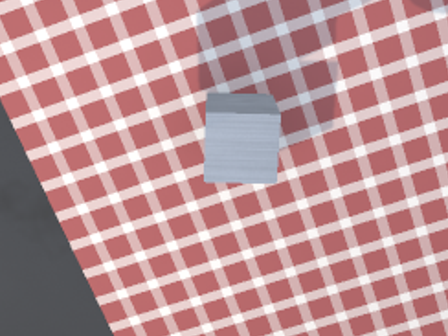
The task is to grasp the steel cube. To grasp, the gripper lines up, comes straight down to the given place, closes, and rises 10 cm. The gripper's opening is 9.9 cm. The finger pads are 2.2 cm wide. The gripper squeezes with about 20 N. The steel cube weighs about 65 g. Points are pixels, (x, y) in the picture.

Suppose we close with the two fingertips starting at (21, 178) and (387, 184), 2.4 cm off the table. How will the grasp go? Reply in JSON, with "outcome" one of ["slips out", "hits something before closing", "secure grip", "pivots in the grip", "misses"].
{"outcome": "misses"}
